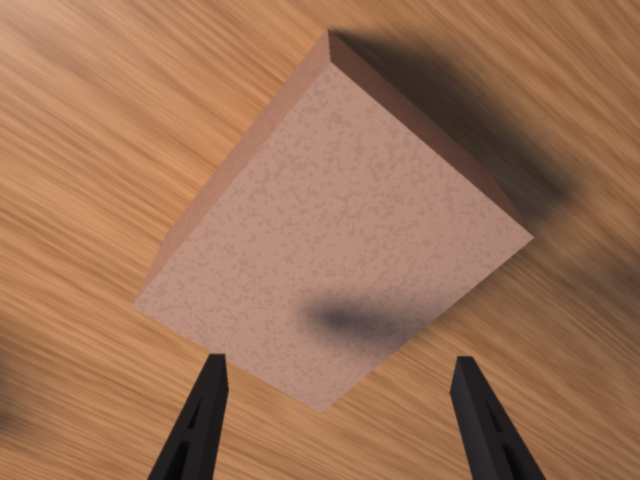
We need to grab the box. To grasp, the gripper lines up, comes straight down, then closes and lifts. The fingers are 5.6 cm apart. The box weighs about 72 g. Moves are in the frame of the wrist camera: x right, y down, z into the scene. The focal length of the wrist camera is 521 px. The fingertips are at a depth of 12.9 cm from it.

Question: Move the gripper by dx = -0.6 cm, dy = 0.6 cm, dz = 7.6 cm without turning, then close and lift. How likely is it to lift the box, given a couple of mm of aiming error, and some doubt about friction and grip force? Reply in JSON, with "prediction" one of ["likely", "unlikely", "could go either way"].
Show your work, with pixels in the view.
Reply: Open fingertips: (245, 339) and (388, 341)
Their height above the table: 1.0 cm
Way in: clear.
The fingers overlap it by 3.3 cm from their tips.
They only catch its edge, so the first finger pushes it aside.
Answer: {"prediction": "unlikely"}

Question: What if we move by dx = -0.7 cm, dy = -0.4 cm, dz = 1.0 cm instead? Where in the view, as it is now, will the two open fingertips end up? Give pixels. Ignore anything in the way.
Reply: (209, 346) and (418, 349)

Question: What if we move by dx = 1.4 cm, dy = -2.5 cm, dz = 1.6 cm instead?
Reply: (287, 267) and (488, 270)
